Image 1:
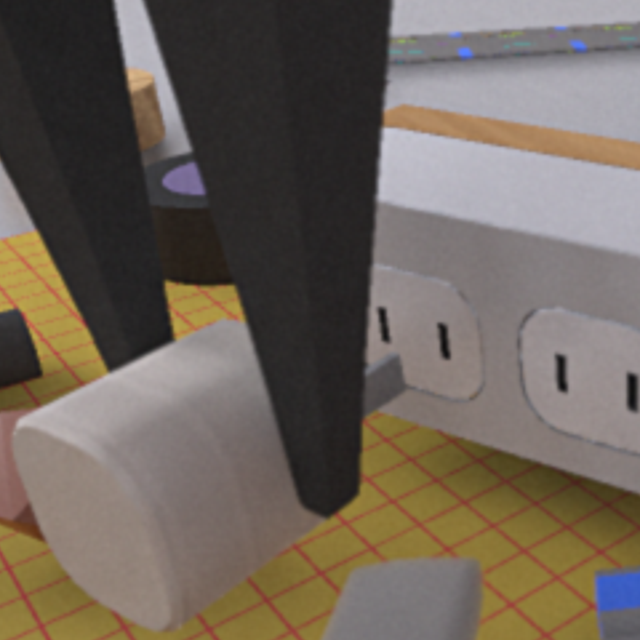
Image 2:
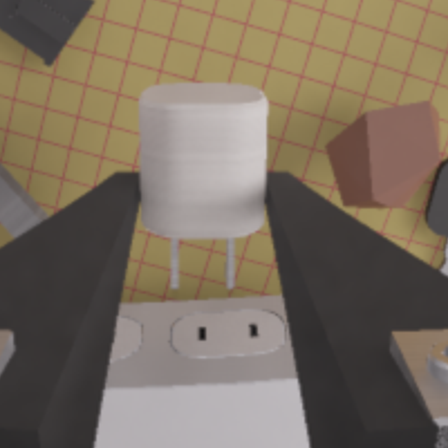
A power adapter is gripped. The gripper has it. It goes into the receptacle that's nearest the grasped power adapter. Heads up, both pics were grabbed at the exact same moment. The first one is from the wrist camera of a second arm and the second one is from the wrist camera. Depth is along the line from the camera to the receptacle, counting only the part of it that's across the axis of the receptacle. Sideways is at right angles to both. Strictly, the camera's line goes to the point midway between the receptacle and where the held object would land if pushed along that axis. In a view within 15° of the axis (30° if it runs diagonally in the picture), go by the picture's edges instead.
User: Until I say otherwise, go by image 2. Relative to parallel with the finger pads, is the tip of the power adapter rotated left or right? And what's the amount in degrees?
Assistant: 0 degrees
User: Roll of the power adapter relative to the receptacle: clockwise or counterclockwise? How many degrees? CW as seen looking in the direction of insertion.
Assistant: 2 degrees counterclockwise
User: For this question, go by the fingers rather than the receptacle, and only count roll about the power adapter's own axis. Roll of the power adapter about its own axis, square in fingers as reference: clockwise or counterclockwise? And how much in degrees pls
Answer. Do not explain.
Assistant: 2 degrees counterclockwise
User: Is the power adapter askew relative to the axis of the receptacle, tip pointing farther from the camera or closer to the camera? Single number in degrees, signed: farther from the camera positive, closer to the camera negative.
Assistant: -1
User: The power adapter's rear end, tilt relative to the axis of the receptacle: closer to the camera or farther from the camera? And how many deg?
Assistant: 1 degree farther
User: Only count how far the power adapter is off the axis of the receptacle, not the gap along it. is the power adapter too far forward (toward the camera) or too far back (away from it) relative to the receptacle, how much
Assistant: too far forward, 4.1 mm
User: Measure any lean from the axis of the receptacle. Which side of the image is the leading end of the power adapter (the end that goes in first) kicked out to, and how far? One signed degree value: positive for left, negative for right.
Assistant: 4°
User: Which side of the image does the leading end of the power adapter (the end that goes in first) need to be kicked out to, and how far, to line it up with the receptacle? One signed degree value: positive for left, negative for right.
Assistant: -4°
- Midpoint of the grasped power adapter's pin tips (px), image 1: (370, 360)
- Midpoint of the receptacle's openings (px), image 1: (413, 333)
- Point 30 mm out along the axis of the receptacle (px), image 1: (276, 420)
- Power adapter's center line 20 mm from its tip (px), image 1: (262, 425)
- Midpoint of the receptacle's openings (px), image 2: (227, 332)
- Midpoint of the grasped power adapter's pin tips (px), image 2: (202, 283)
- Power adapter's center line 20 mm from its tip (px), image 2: (202, 202)
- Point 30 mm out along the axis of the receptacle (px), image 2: (221, 219)
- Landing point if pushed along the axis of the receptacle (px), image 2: (206, 342)
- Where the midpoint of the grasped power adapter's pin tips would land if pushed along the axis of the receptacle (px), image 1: (436, 317)
